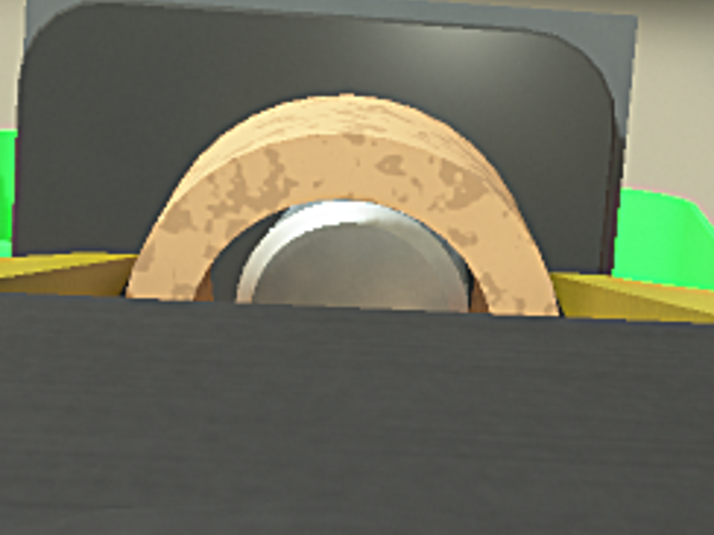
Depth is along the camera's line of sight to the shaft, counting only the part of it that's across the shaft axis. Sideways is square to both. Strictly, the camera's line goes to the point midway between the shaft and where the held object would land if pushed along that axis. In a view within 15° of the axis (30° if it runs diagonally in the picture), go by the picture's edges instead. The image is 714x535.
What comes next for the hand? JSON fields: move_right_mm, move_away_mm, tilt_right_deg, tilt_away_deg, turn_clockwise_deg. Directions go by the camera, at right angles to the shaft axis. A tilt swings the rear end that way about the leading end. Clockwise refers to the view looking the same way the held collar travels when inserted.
{"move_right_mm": 2.3, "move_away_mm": 5.8, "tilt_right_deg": -7, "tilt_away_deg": -4, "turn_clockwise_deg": 0}
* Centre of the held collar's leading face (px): [342, 279]
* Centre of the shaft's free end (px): [348, 321]
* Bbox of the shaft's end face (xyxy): [250, 222, 449, 419]
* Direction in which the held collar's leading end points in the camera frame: [0.02, -0.20, 0.98]
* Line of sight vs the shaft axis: 17°
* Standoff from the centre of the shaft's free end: 6.3 mm
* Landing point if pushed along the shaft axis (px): [348, 265]
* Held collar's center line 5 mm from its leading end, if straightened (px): [337, 291]
